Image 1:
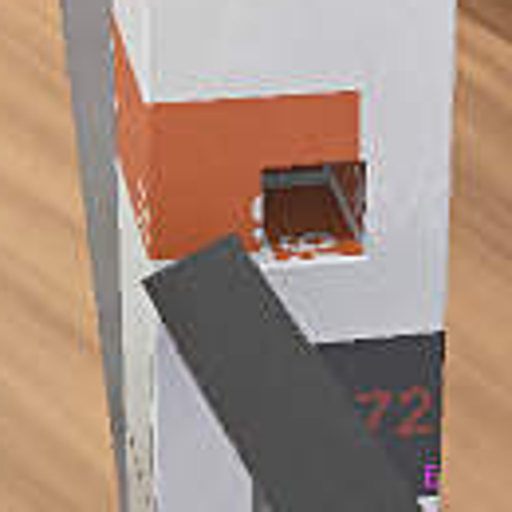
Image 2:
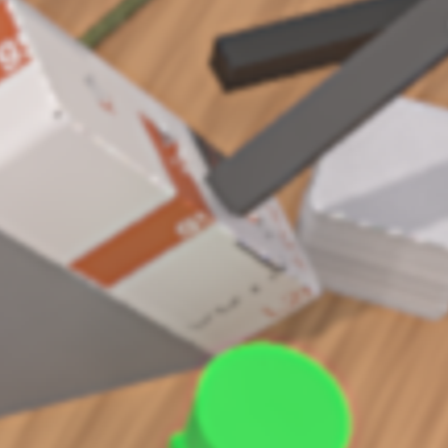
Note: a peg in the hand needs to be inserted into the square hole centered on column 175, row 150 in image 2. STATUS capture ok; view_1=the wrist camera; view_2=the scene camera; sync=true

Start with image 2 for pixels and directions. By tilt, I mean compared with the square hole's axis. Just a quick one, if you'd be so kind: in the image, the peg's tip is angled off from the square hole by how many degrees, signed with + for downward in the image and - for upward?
+6.2°
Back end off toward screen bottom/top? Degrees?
Toward screen top, 6.2°
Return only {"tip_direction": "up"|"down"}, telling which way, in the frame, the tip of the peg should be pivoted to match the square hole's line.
{"tip_direction": "up"}
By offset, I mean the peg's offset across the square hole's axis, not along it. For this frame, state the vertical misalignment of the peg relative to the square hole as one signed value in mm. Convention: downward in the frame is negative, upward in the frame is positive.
-13 mm
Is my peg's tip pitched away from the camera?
No.
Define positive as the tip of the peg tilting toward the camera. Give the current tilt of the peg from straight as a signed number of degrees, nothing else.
4.4
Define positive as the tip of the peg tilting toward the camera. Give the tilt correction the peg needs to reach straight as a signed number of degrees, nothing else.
-4.4
